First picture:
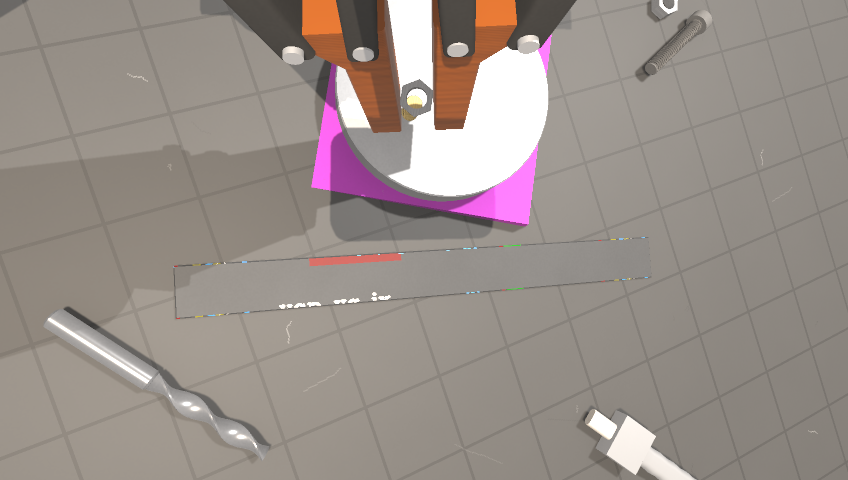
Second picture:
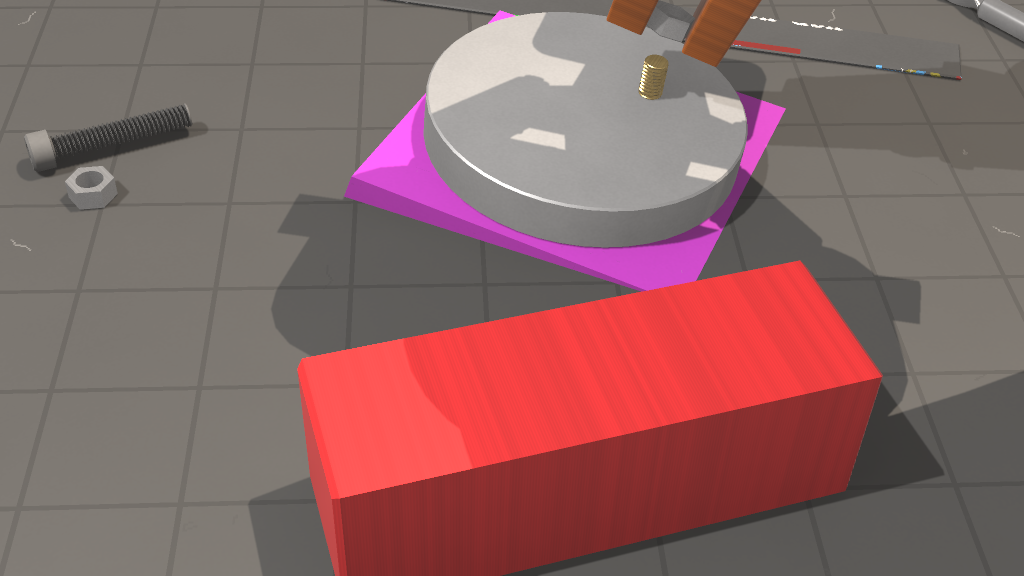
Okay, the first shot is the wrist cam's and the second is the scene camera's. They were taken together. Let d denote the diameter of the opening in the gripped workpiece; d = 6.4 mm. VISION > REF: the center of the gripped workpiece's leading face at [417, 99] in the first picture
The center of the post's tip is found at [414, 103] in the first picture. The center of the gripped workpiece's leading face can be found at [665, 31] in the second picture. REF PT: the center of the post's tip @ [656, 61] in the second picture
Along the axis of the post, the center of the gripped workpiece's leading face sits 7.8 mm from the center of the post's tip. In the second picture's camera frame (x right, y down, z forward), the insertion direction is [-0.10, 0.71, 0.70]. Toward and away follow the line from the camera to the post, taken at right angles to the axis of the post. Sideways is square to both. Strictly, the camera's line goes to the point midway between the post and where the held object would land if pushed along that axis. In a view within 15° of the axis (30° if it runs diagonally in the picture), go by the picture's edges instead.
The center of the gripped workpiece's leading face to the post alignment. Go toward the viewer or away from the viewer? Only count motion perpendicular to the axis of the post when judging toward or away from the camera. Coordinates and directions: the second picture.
Toward
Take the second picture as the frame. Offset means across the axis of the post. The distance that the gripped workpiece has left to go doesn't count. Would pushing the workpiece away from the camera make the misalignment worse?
Yes
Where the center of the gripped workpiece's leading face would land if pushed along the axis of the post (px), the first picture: [412, 107]
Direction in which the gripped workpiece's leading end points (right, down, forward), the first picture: [0.01, -0.20, 0.98]
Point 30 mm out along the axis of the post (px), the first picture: [432, 65]
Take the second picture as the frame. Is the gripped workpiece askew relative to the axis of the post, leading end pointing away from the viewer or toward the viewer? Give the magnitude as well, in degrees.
14° toward
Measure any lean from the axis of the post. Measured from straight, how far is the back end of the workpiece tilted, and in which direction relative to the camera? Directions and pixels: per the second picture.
14°, away from the camera
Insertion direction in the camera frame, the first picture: [-0.19, 0.06, 0.98]
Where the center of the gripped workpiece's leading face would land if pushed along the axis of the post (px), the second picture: [659, 58]
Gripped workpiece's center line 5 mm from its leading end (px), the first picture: [416, 97]
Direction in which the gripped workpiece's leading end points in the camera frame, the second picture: [-0.35, 0.79, 0.50]
